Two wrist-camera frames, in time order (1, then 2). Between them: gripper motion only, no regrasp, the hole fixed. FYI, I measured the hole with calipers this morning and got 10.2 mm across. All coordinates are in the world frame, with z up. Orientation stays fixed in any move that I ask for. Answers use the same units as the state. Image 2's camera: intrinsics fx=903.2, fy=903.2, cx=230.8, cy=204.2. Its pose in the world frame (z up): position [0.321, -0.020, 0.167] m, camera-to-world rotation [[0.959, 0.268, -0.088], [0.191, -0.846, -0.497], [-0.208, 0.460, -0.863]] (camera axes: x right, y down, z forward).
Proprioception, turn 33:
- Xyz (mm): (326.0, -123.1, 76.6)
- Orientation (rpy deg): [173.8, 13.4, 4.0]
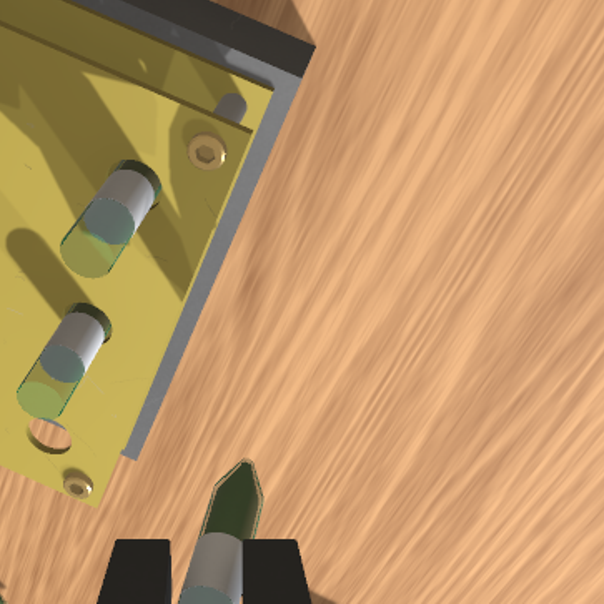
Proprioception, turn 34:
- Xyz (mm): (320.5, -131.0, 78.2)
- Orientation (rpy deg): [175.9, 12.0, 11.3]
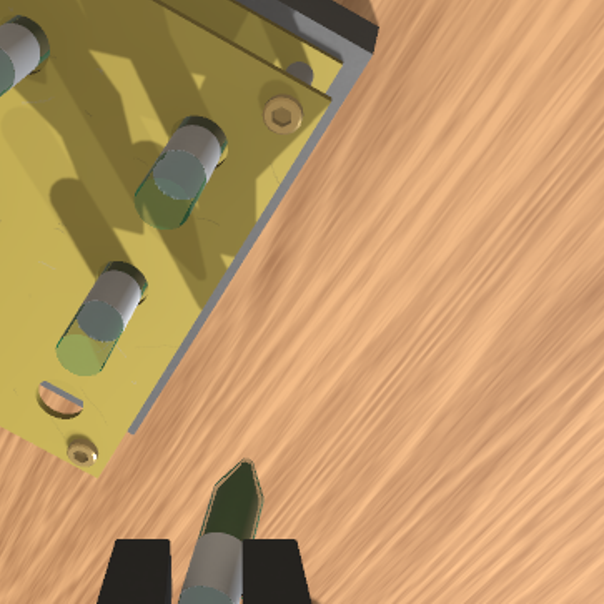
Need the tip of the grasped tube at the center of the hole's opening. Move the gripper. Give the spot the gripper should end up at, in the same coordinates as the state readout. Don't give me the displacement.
(281.1, -148.0, 59.6)
